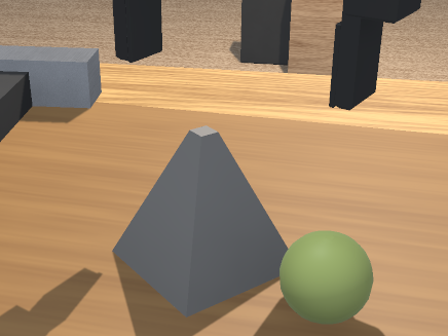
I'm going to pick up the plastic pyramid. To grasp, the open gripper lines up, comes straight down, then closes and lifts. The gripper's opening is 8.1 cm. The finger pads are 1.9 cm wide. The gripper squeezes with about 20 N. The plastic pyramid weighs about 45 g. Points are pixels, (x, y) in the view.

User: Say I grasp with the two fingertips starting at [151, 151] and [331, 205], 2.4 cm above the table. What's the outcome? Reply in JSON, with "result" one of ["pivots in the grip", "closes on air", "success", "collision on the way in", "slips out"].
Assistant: {"result": "slips out"}
